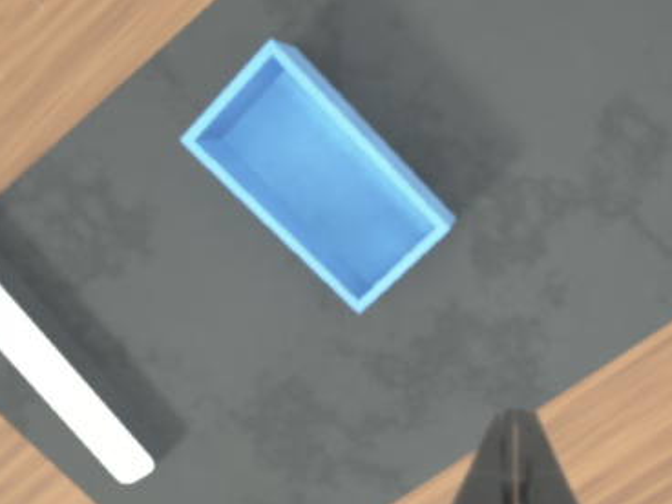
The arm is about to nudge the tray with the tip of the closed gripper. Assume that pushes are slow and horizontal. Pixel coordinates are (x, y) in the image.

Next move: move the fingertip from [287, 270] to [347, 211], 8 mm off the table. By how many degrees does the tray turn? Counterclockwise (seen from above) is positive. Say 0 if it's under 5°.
24
